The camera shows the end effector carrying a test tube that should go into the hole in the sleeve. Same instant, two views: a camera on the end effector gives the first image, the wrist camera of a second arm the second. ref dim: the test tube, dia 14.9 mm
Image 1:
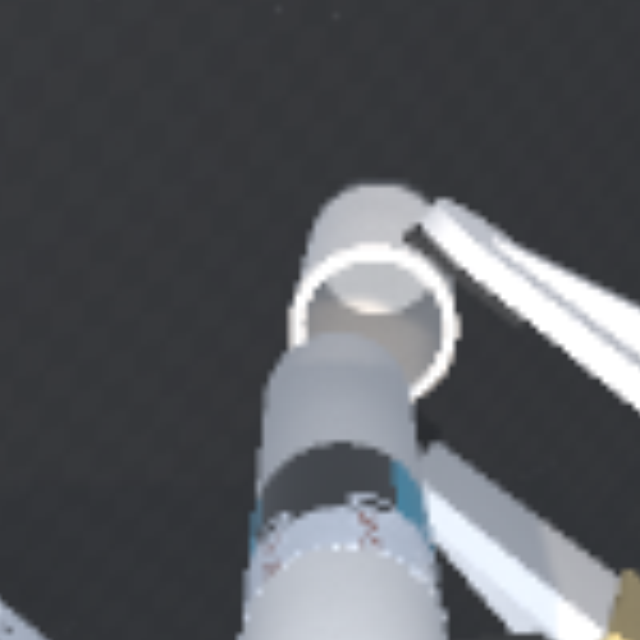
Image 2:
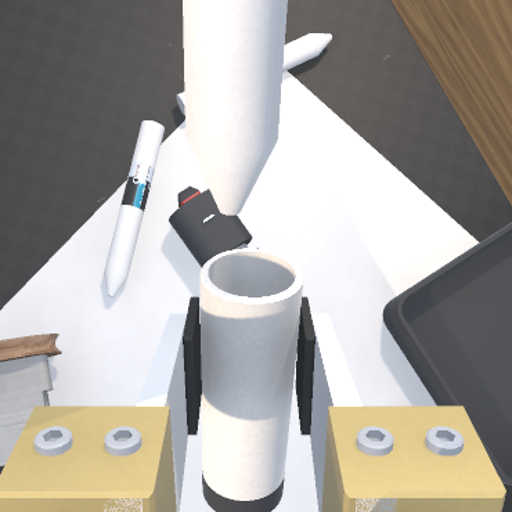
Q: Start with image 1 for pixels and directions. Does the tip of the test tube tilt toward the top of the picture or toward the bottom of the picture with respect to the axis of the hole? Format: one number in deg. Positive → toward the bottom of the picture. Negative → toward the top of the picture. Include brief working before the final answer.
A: Tip at (337, 372)
50 mm back along its center line: (340, 505)
If it were straight, that would be at (320, 494)
The difference has a component of 11.0 px toward the bottom of the picture
At about 11.1 px/mm, that's 11.0 / 11.1 = 1.0 mm
Its back end leans asin(1.0 / 50) = 1° that way, so its tip points toward the top of the picture
Answer: -1
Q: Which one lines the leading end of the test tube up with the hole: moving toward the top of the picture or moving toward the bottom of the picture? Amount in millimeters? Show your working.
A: Tip at (337, 372), hole at (373, 329)
Gap along the axis ≈ 11.7 mm
Pushed straight in, it lands at (340, 350)
Its miss has a component of 21.6 px toward the bottom of the picture
Scale that way ≈ 8.71 px/mm
Offset = 21.6 / 8.71 = 2.5 mm
Answer: 2.5 mm up
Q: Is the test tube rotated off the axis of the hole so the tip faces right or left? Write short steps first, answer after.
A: Tip at (337, 372)
50 mm back along its center line: (340, 505)
If it were straight, that would be at (320, 494)
The difference has a component of 20.1 px right
At about 11.49 px/mm, that's 20.1 / 11.49 = 1.7 mm
Its back end leans asin(1.7 / 50) = 2° that way, so its tip points left
Answer: Left
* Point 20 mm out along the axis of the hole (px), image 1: (370, 366)
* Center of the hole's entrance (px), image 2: (252, 273)
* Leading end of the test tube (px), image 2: (230, 210)
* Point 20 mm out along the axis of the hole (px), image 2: (256, 168)
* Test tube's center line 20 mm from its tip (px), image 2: (232, 94)
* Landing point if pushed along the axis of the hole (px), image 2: (229, 268)
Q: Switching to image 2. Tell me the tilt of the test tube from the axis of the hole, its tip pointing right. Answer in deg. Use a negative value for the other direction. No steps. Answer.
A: 0
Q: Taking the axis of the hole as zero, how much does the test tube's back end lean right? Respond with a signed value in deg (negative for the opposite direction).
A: 0
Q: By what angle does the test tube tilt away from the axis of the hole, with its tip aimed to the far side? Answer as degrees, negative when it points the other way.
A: 2
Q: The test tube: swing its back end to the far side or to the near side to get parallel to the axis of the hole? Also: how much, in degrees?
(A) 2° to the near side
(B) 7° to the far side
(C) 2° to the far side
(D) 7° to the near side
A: C
